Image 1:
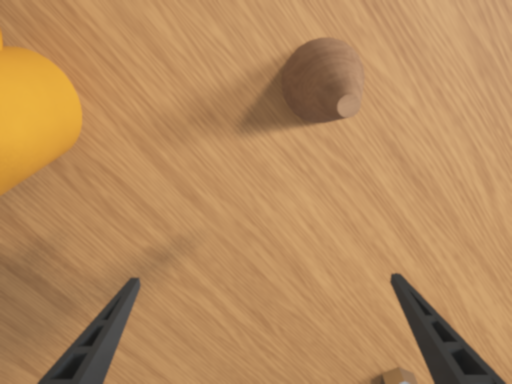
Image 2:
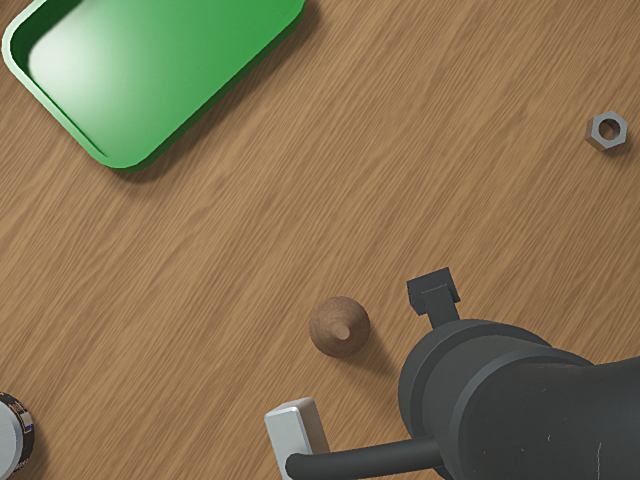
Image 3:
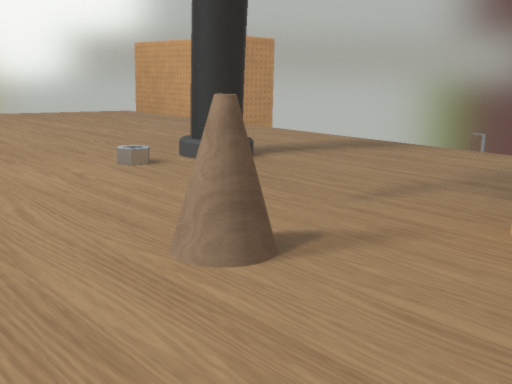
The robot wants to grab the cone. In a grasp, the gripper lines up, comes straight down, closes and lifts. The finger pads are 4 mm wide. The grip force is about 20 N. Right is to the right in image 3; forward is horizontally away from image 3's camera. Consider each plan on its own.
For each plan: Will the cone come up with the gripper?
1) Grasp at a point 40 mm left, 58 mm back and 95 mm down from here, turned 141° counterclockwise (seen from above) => Yes.
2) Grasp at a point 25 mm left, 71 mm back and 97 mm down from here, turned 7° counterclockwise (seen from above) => No.
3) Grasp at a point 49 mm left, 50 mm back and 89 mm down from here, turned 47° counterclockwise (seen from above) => No.
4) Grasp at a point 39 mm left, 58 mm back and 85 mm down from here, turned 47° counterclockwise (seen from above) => Yes.
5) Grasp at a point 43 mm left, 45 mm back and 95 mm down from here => No.
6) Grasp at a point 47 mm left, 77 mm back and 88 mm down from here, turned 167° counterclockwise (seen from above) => No.
